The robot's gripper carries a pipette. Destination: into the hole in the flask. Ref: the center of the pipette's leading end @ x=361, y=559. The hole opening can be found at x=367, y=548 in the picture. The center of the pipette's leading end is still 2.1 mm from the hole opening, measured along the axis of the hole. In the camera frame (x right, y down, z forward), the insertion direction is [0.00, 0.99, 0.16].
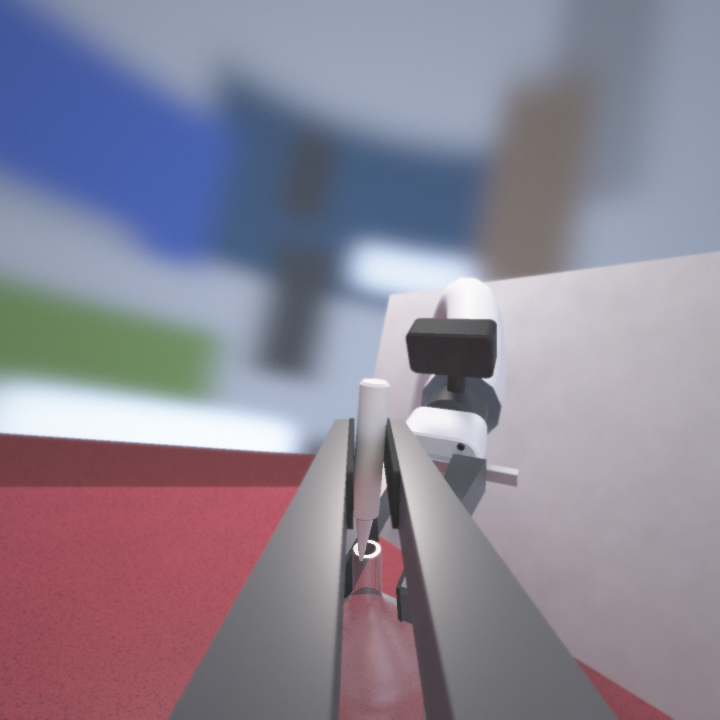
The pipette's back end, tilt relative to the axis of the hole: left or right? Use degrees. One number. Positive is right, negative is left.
4.2
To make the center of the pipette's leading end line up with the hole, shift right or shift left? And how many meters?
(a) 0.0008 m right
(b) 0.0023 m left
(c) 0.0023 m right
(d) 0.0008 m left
c
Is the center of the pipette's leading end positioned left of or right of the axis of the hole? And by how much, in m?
left, 0.0023 m
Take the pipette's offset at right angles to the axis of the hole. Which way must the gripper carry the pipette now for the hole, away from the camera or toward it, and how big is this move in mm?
Away from the camera, 9.0 mm.
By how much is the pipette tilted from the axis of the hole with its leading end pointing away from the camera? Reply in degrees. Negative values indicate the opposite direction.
-0.8
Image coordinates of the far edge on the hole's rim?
x=367, y=542
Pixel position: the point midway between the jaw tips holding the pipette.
x=369, y=440
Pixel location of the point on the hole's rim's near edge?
x=367, y=554
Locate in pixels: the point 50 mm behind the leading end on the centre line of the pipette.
x=371, y=428
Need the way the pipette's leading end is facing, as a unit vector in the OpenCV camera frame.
[-0.07, 0.99, 0.14]
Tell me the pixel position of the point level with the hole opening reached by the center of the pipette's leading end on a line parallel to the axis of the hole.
x=361, y=565
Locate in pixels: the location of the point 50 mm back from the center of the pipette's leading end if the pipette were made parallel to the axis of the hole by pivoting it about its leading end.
x=360, y=428
